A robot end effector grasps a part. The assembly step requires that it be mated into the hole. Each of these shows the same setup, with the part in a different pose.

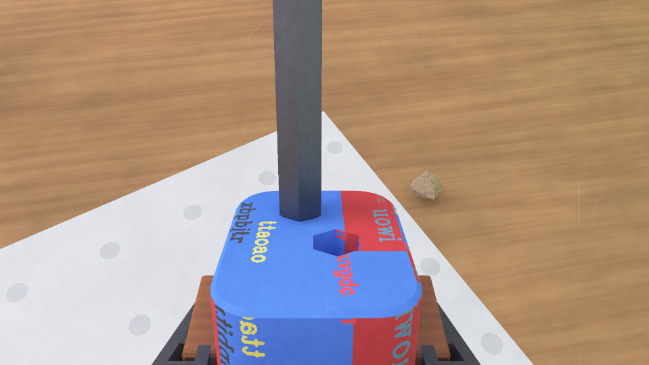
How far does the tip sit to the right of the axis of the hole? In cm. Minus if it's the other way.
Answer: -0.62

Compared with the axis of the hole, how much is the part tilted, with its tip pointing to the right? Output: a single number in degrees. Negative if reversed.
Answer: 0

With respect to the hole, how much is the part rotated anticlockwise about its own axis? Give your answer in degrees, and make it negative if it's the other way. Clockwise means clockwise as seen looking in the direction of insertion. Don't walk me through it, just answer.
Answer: -2
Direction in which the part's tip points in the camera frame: [0.00, 0.92, 0.40]

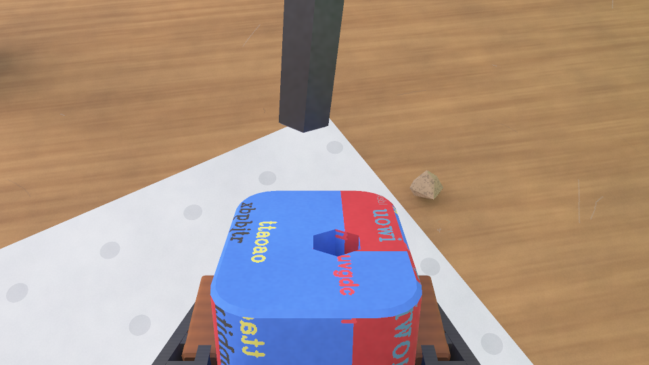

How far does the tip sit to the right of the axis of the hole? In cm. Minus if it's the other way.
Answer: -0.53

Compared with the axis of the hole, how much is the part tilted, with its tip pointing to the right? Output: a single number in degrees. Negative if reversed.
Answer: -5

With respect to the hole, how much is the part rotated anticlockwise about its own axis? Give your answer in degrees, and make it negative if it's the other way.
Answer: 1
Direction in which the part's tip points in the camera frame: [-0.09, 0.75, 0.66]

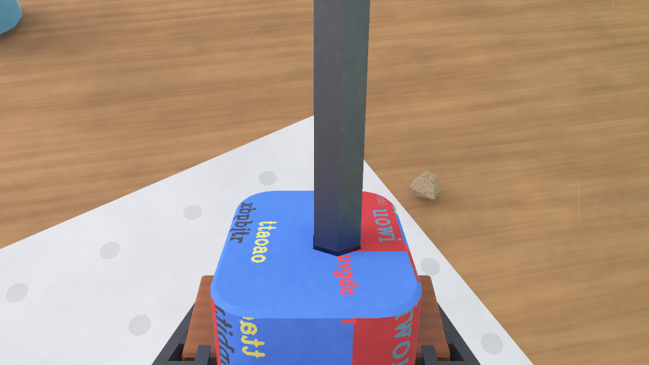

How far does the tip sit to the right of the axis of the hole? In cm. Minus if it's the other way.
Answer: 0.00

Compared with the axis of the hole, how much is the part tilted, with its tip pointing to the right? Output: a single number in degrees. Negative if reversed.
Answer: 0

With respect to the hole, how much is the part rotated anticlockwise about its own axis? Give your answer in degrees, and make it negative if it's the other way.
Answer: 0
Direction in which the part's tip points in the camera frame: [0.00, 0.92, 0.40]

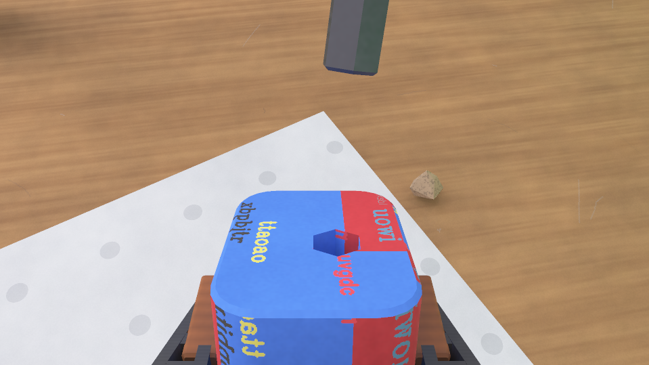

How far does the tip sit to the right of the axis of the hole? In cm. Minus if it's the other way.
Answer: 0.13

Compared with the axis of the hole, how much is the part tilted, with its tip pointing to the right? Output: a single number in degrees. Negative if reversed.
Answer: -7

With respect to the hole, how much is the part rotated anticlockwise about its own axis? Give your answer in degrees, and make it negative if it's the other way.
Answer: 3
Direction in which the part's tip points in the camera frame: [-0.13, 0.95, 0.29]

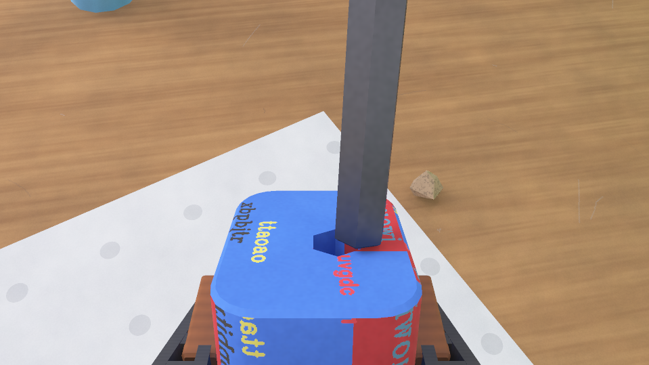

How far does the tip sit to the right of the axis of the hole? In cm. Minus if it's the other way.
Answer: 0.36

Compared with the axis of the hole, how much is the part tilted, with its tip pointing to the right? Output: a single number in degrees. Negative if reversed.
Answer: -2

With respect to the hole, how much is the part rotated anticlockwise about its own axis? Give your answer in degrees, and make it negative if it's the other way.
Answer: -12
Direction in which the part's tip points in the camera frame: [-0.04, 0.91, 0.41]

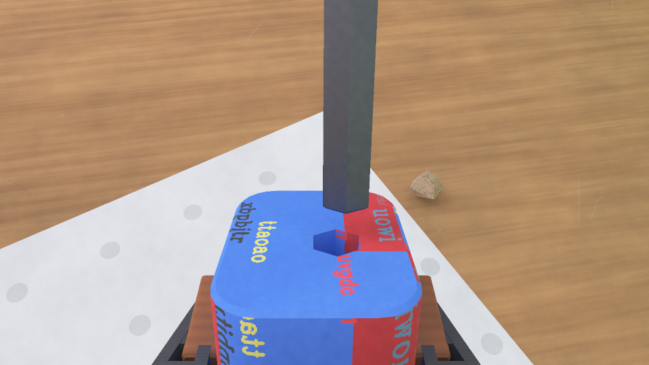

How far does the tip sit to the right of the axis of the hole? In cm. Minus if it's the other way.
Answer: 0.13

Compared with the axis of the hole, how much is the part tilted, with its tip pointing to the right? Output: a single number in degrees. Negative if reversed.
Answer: 0

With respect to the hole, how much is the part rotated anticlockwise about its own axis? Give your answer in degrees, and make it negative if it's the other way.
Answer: -2
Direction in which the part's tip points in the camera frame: [0.00, 0.92, 0.40]

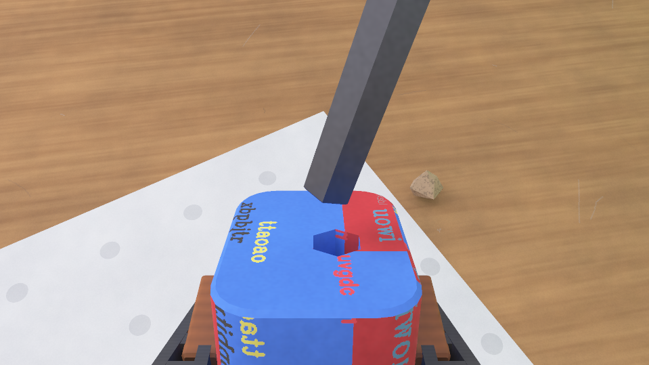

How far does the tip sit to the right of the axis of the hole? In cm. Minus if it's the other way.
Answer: -0.16

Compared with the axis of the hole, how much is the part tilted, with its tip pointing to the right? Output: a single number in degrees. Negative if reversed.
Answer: -17

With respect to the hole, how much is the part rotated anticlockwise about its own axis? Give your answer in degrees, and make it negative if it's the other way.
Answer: -13
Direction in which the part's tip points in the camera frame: [-0.29, 0.81, 0.51]

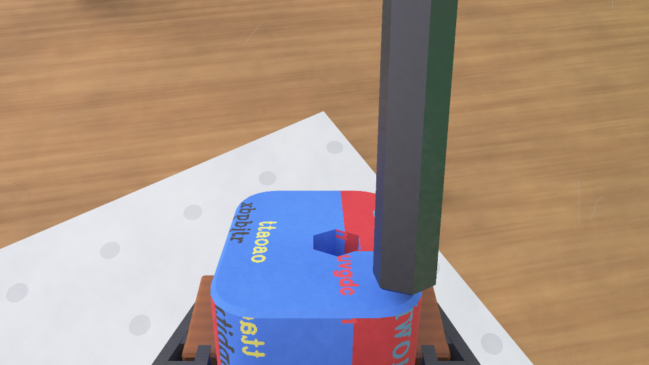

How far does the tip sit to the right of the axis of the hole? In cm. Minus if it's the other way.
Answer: 1.00

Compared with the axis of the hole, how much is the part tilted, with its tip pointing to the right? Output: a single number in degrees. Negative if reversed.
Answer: 1

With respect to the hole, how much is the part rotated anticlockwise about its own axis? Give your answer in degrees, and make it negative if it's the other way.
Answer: 6
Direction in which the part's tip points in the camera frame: [0.00, 0.96, 0.29]
